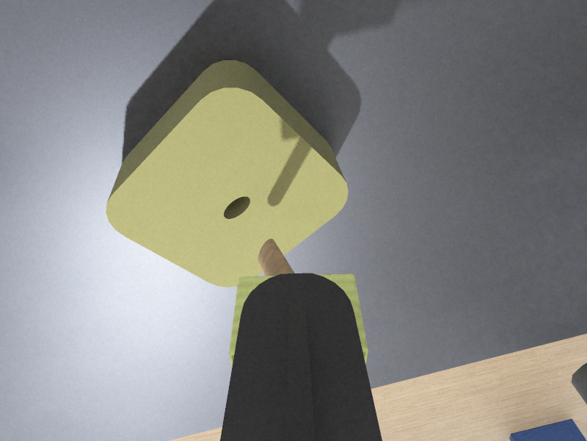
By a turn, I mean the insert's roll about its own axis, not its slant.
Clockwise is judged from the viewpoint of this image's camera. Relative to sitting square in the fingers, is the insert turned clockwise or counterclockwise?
clockwise
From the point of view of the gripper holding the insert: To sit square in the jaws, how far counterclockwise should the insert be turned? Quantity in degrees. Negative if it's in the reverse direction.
27
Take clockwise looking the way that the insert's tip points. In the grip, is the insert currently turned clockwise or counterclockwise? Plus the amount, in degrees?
27° clockwise
